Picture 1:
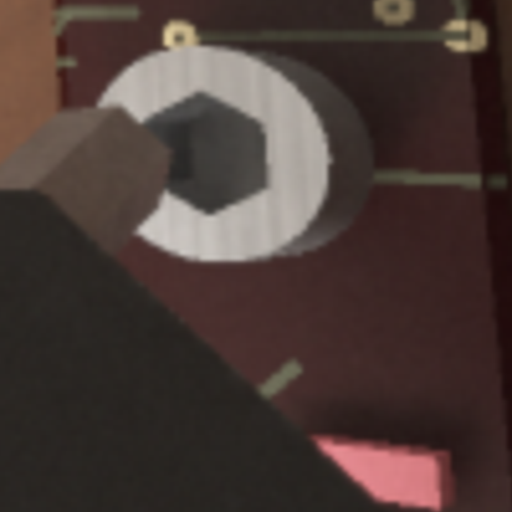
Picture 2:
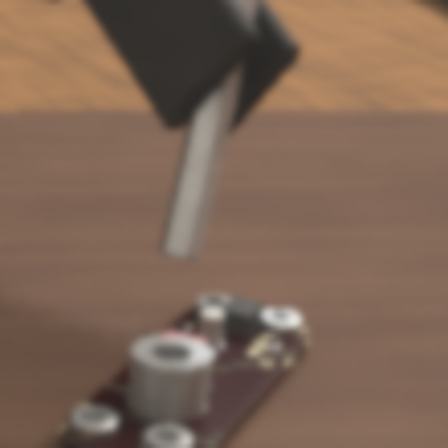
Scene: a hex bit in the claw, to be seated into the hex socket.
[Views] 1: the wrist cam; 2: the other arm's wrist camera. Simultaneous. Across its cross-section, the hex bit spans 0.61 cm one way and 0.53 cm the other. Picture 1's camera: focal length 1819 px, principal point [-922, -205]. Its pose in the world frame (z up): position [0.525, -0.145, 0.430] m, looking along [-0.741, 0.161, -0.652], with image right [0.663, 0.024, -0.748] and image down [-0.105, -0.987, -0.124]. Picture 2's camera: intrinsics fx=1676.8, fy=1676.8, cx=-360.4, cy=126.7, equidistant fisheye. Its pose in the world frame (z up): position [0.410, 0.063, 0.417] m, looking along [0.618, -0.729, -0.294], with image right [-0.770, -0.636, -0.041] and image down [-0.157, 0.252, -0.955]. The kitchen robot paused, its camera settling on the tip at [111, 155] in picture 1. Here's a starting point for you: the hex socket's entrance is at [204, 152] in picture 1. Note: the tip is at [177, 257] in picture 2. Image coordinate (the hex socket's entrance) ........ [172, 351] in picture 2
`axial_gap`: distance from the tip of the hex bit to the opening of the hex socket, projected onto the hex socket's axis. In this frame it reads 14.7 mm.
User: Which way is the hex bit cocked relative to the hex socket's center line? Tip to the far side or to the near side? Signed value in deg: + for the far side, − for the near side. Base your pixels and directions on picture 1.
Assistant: -4
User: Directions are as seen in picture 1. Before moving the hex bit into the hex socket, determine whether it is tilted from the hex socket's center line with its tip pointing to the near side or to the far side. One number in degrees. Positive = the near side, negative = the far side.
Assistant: 4
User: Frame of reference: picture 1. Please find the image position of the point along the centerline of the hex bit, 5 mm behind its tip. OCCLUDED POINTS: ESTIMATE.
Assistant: [72, 193]
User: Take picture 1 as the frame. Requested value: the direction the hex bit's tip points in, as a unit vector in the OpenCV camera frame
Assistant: [0.73, -0.24, 0.63]
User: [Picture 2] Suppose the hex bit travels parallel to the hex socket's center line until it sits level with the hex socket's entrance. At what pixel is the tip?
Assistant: [170, 351]
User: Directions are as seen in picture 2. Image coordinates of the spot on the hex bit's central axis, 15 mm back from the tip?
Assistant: [202, 154]
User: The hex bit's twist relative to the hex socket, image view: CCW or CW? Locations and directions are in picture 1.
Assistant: CW
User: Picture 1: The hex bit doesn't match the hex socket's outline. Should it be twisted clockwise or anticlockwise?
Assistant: anticlockwise
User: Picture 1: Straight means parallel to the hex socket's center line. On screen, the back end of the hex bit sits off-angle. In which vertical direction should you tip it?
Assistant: Up
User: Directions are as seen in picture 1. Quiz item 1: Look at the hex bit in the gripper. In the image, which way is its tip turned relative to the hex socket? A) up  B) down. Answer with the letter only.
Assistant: A
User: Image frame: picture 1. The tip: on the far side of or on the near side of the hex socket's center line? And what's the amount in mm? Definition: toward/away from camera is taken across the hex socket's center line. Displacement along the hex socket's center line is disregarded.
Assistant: 0.3 mm to the near side
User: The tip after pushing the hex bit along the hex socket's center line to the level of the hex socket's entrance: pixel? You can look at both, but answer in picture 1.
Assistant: [210, 154]
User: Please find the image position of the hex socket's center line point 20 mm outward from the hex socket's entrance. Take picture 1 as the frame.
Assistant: [63, 154]
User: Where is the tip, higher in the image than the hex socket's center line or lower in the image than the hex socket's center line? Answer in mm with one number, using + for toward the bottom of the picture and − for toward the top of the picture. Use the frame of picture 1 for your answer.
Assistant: 0.1
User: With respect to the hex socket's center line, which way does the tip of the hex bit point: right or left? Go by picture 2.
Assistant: Left
